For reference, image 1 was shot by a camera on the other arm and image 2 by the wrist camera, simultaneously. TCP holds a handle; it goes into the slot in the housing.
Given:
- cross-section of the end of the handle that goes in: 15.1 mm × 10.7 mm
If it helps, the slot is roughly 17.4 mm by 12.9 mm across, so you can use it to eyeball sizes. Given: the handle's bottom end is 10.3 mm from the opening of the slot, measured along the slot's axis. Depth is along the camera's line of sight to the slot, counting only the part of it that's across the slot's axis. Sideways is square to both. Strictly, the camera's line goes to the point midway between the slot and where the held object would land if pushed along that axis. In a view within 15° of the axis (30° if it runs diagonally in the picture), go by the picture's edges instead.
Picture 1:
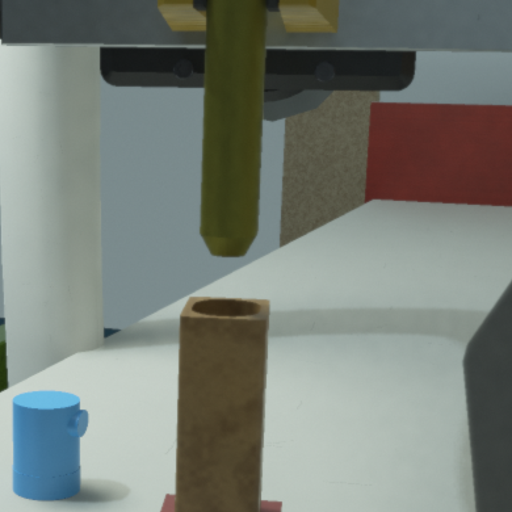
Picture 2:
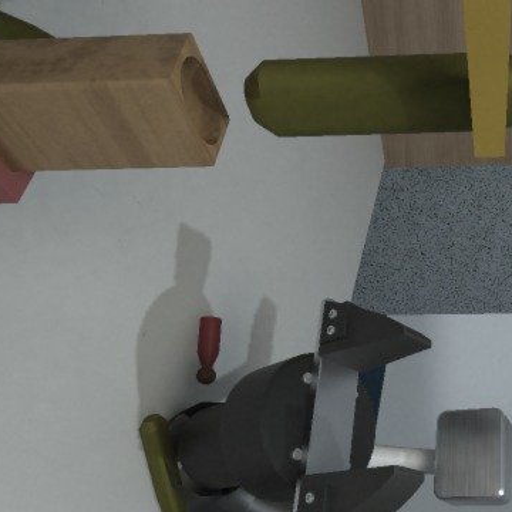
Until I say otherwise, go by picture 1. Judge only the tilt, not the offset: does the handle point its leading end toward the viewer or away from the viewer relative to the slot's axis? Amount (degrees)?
0°
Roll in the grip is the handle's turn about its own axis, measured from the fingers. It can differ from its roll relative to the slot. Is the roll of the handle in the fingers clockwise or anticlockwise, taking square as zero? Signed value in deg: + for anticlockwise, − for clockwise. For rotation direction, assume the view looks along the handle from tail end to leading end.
0
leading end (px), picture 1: (228, 253)
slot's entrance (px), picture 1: (226, 307)
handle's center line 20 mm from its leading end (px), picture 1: (232, 146)
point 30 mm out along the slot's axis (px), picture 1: (232, 147)
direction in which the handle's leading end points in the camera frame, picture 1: [-0.02, 0.97, 0.23]
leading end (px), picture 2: (252, 100)
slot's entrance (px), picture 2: (202, 102)
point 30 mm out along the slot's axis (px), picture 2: (350, 97)
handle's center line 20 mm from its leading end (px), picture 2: (351, 97)
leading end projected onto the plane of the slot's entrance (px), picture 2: (202, 102)
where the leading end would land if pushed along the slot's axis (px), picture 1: (226, 307)
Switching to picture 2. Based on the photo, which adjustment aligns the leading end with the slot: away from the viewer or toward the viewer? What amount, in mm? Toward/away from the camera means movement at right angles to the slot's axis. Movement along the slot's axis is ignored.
0.0 mm
